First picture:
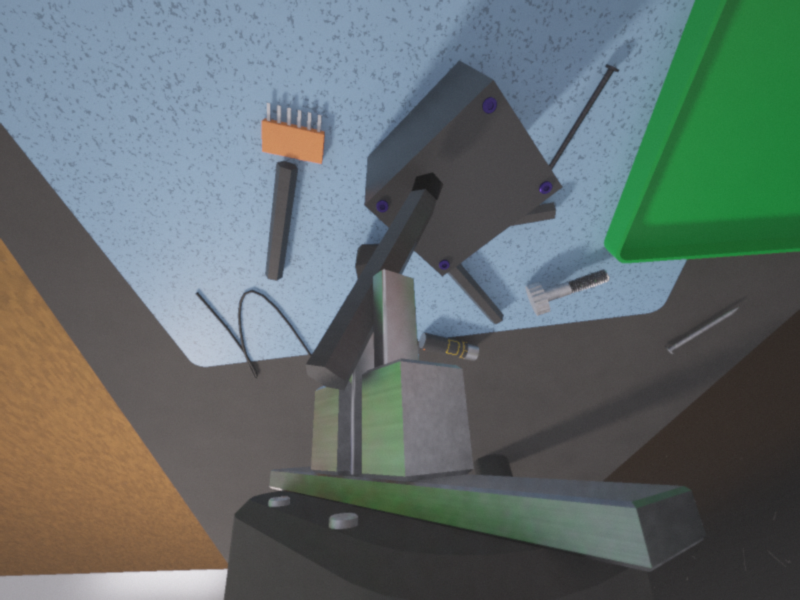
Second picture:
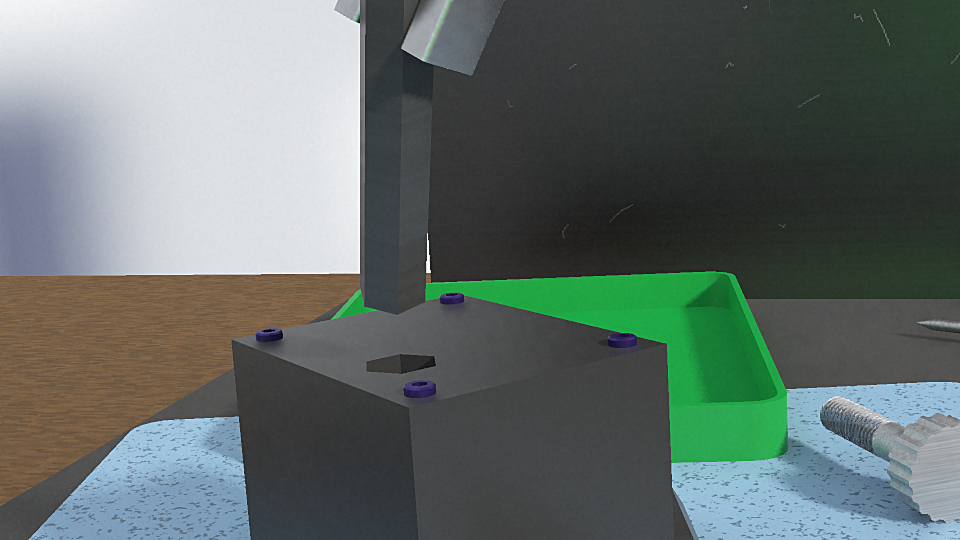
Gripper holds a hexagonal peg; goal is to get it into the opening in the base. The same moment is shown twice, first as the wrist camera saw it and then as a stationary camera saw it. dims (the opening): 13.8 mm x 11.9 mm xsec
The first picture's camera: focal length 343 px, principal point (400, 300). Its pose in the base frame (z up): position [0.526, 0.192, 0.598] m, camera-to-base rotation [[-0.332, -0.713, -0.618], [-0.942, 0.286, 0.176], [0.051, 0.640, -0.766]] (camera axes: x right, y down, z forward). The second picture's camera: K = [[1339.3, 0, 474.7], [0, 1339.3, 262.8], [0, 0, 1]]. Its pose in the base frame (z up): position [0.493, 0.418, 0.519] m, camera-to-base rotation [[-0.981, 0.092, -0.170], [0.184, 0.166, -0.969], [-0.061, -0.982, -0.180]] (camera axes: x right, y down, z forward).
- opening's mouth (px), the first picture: (427, 188)
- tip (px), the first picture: (422, 202)
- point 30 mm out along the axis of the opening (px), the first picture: (436, 222)
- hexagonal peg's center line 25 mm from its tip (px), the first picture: (399, 242)
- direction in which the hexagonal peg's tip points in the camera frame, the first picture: [0.34, -0.72, 0.60]
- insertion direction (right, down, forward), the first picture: [-0.05, -0.64, 0.77]
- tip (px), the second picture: (392, 293)
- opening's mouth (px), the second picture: (400, 363)
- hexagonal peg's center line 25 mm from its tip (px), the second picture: (394, 166)
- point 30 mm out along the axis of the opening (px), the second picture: (388, 192)
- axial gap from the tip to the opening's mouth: 13.1 mm
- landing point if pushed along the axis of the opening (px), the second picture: (397, 368)
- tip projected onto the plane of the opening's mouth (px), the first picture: (419, 188)
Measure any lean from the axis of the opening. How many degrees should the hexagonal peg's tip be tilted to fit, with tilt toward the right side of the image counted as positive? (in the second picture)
4°
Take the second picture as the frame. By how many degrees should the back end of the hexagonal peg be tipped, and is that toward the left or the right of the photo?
4°, toward the left.
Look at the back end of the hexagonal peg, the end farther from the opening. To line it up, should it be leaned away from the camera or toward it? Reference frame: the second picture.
Away
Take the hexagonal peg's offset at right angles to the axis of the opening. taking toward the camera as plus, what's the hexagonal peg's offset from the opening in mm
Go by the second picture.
+3.3 mm
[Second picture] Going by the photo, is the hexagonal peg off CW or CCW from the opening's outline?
It's off 6° CCW.
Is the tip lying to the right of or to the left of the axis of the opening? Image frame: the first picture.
left
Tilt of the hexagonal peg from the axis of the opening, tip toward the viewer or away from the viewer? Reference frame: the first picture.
toward
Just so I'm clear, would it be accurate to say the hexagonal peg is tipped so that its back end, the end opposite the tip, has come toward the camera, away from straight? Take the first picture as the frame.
No
